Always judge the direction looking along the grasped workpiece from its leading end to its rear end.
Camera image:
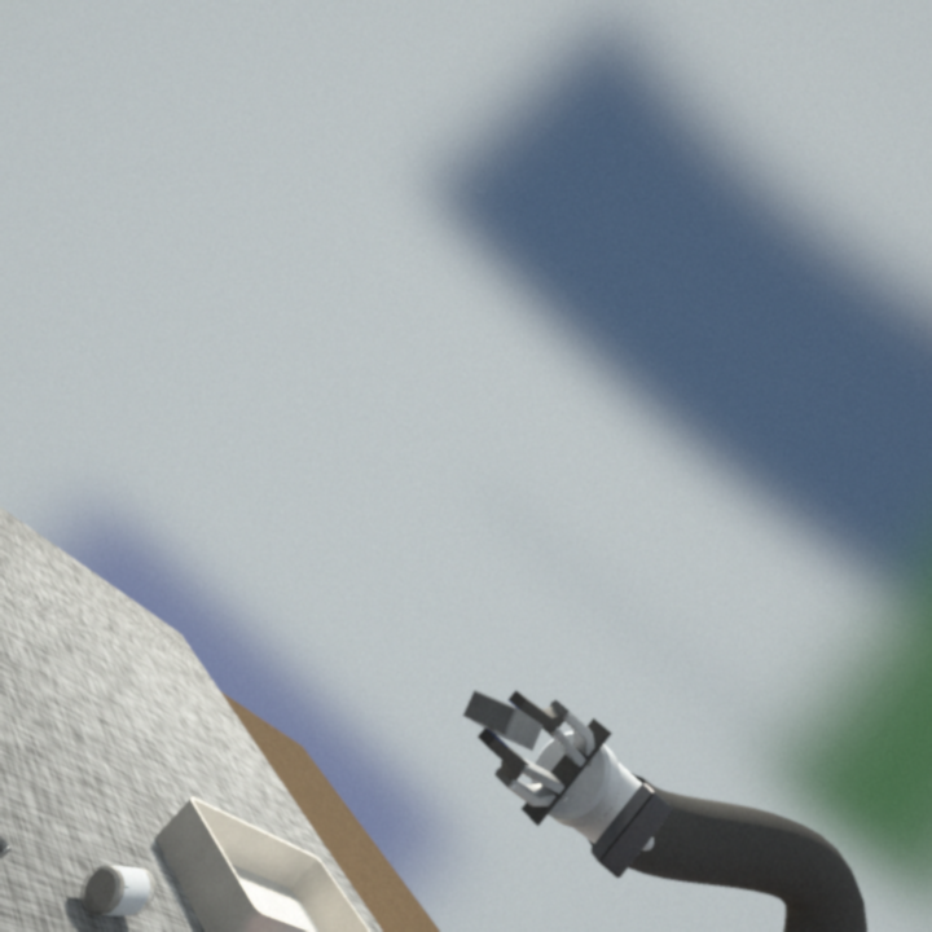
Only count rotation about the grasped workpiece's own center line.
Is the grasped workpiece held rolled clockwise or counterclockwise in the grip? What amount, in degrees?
counterclockwise, 16.6 deg
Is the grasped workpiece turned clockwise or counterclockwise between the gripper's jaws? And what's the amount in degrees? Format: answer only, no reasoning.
counterclockwise, 16.6 deg
